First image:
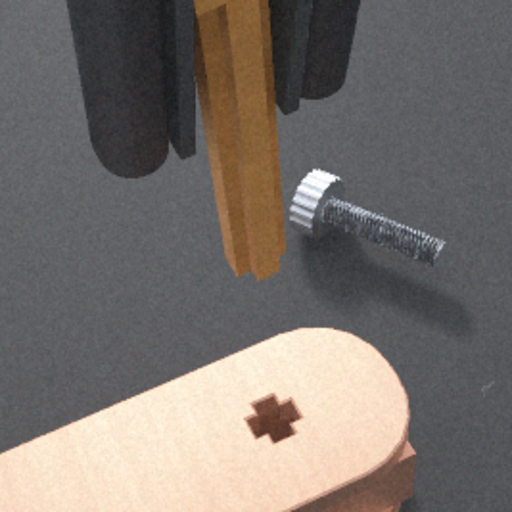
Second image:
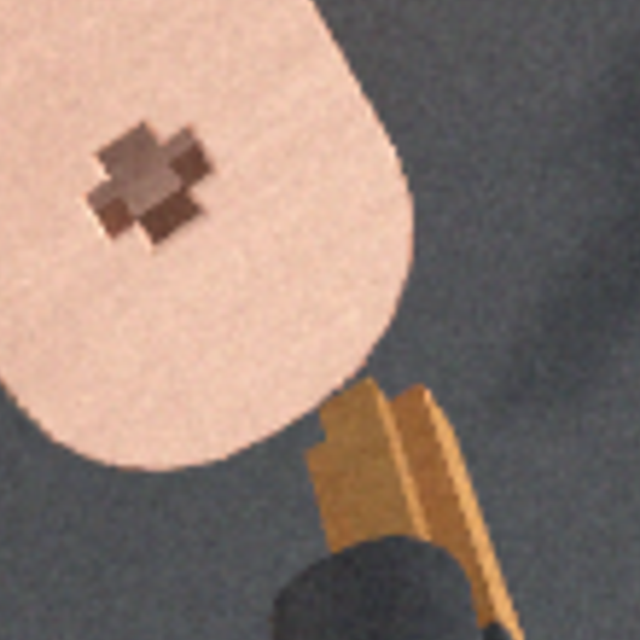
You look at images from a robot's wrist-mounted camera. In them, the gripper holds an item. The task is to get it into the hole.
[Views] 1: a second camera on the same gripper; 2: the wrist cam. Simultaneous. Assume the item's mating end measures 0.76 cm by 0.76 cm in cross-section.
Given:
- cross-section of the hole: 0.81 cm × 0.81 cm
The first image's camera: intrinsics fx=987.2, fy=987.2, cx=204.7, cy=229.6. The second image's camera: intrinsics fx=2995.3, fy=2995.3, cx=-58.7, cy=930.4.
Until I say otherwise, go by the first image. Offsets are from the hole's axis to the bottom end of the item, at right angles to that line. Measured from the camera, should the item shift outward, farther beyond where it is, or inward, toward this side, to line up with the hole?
Inward
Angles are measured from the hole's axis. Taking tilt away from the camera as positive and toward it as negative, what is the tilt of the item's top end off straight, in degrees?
-9.9°
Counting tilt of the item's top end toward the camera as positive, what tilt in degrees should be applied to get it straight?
-9.9°
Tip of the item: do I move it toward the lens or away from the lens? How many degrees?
Toward the lens, 9.9°
